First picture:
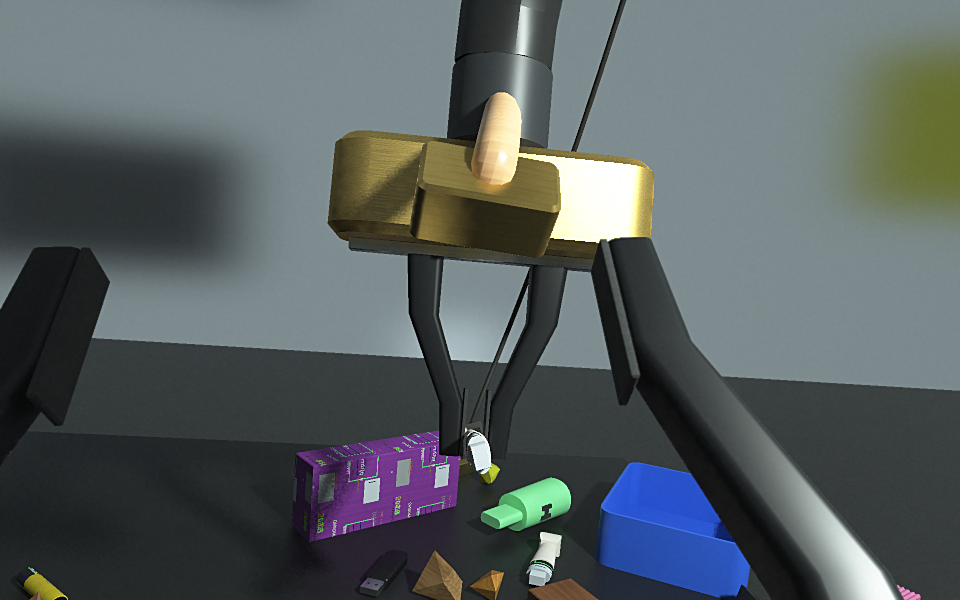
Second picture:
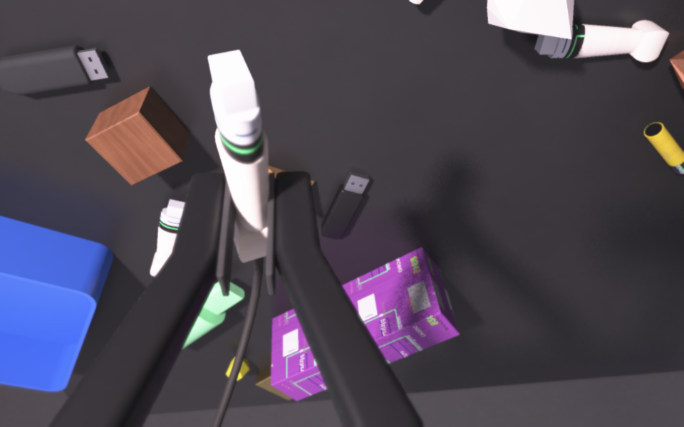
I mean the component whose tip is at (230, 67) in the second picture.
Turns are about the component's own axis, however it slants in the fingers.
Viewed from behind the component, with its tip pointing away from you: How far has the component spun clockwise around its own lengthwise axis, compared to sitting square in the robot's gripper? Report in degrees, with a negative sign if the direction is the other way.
18

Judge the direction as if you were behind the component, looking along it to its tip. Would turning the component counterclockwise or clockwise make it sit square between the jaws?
counterclockwise
